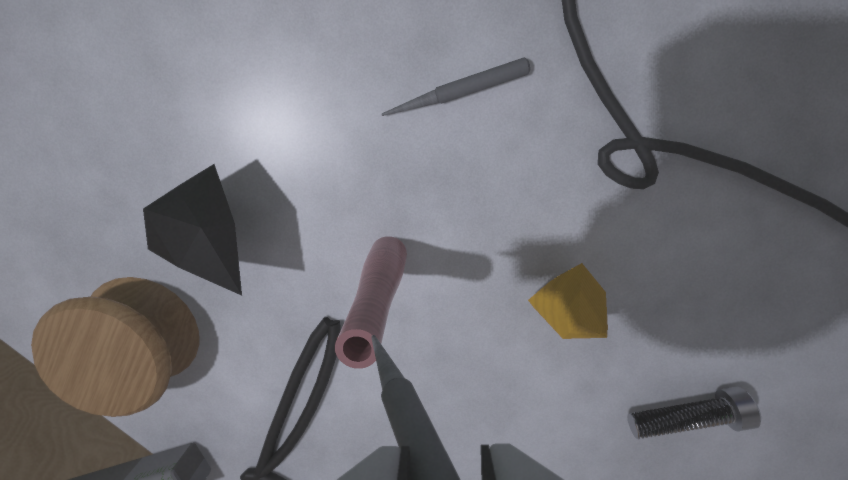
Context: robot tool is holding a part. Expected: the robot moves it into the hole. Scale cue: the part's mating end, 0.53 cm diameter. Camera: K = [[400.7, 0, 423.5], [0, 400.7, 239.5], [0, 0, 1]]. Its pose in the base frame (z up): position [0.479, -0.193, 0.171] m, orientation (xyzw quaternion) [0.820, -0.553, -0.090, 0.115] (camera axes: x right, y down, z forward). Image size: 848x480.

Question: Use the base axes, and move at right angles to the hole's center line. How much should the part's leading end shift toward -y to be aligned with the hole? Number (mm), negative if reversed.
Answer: -2.4
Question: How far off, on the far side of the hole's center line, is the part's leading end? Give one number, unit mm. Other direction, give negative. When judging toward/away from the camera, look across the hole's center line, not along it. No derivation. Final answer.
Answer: -7.7
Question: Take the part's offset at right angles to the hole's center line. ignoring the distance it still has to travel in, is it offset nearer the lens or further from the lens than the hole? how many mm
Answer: nearer the lens, 7.7 mm
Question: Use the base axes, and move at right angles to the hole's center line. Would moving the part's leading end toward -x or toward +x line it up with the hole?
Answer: -x
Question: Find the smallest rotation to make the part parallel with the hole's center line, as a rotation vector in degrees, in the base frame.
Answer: [-17, -9, 0]
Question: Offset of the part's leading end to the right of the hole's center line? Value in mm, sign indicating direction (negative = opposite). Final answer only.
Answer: 3.0
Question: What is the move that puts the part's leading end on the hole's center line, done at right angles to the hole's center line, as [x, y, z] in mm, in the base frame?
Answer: [-7.9, 2.4, 0.0]
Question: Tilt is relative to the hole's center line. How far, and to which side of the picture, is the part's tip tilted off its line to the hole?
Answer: 18° to the left
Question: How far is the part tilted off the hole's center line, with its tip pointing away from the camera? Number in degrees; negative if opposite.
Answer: 8
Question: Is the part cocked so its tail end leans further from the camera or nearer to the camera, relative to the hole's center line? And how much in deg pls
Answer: 8° nearer
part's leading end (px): (373, 336)
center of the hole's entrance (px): (357, 349)
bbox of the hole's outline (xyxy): [342, 336, 371, 361]
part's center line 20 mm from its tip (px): (392, 381)
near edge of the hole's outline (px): (360, 337)
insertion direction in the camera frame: [0.02, -0.29, 0.96]
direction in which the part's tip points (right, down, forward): [-0.31, -0.23, 0.92]
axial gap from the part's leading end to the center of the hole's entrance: 4.5 mm
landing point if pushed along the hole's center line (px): (375, 327)
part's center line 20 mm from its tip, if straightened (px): (359, 388)
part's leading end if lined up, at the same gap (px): (353, 359)
